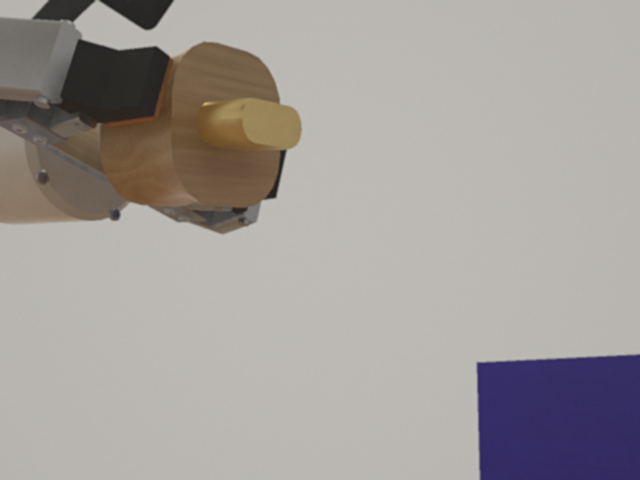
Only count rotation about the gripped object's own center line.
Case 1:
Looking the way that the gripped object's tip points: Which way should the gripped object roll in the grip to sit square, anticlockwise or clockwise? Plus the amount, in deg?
Anticlockwise, 20°
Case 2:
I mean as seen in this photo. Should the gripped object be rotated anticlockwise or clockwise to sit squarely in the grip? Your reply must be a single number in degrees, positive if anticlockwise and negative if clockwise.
-20
